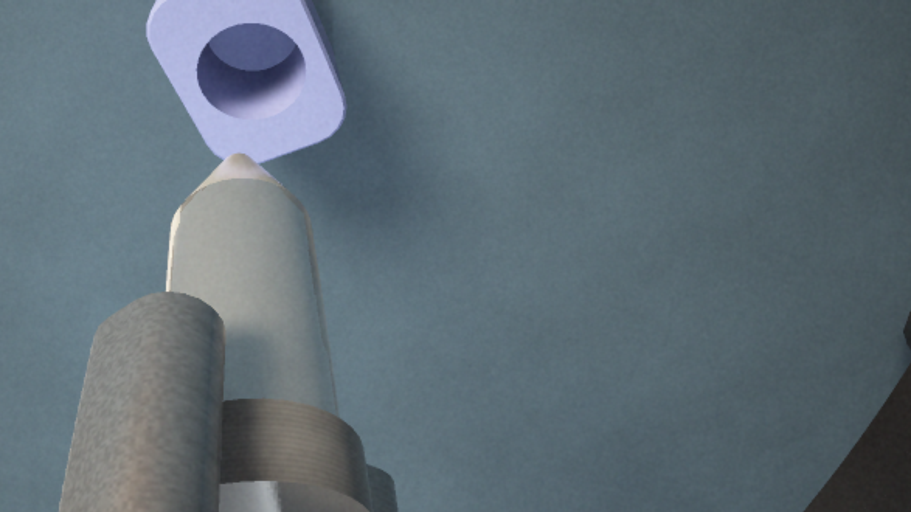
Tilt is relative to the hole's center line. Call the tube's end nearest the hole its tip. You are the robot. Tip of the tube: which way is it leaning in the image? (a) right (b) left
b
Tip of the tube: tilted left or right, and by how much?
Left by 3°
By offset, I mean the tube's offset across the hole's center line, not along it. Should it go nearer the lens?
Yes
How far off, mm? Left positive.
2 mm
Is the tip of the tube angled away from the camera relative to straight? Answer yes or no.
no
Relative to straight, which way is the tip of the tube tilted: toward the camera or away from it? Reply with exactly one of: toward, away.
toward
